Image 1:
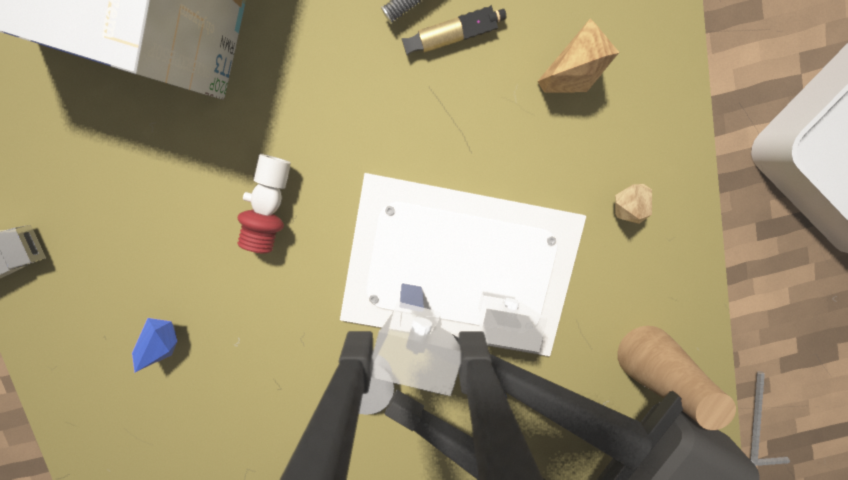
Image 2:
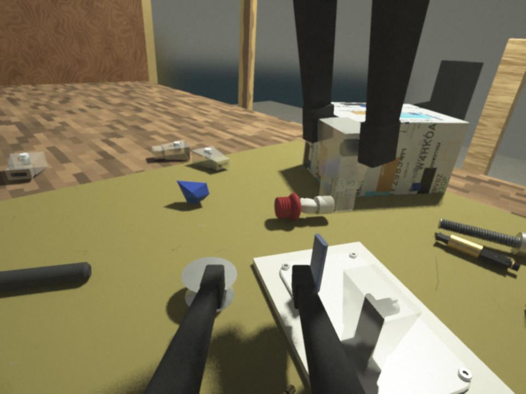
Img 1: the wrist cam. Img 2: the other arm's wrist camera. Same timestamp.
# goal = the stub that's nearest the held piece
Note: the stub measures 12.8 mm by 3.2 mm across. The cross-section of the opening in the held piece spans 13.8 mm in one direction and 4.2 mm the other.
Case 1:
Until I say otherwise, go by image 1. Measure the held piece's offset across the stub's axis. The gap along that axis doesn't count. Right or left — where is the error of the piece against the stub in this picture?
Right
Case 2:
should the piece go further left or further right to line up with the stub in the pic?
further left
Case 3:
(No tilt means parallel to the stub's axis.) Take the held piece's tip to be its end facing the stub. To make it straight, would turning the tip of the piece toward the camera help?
No
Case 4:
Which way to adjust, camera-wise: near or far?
Far.
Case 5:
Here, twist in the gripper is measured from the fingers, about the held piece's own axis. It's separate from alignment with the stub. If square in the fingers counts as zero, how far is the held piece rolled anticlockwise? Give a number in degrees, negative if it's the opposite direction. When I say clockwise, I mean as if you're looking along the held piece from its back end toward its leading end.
-15
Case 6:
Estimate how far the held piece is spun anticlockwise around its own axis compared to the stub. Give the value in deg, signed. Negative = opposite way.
-4
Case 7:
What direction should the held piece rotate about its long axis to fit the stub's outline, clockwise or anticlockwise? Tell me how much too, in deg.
Anticlockwise, 4°
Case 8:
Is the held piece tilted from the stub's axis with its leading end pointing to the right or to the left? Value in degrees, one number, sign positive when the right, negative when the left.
1
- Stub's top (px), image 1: [411, 307]
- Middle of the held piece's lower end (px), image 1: [415, 317]
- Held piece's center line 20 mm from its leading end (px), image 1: [415, 336]
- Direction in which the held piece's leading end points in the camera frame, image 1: [-0.01, -0.21, 0.98]
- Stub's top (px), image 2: [321, 239]
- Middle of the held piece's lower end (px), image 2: [335, 202]
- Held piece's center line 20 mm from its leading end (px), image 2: [340, 168]
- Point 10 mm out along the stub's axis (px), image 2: [323, 224]
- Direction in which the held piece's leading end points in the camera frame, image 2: [-0.02, 0.89, 0.45]
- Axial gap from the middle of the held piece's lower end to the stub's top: 0.0248 m
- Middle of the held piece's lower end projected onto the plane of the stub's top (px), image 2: [328, 239]
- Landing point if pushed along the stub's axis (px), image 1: [415, 300]
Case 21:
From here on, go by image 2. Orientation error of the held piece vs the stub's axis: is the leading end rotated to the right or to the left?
Right
